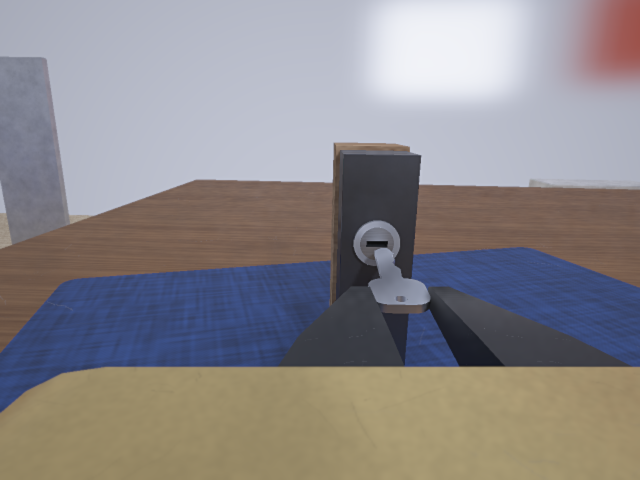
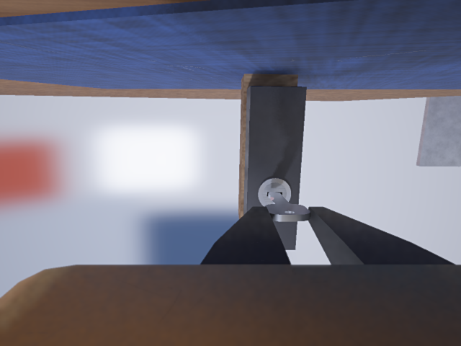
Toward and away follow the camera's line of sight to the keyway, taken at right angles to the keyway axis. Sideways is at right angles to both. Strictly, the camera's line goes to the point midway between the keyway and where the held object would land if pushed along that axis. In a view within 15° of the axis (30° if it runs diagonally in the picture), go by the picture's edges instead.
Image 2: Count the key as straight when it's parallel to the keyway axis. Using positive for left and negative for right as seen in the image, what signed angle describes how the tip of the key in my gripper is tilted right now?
3.3°

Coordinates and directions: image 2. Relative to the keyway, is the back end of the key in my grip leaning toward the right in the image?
Yes

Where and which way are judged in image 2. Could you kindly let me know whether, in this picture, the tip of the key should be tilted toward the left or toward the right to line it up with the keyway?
The tip should be tilted toward the right.

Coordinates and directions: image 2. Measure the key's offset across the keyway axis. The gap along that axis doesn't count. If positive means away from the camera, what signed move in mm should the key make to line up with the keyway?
+2 mm

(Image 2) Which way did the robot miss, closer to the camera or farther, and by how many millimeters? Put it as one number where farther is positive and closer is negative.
-2 mm

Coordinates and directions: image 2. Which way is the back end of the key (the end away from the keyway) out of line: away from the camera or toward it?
Toward it

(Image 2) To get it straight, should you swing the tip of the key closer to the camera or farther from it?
closer

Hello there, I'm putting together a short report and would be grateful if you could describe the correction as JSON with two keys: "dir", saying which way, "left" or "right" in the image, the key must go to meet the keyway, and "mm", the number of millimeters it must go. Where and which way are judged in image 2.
{"dir": "right", "mm": 1}

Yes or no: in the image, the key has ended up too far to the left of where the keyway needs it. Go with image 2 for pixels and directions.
Yes
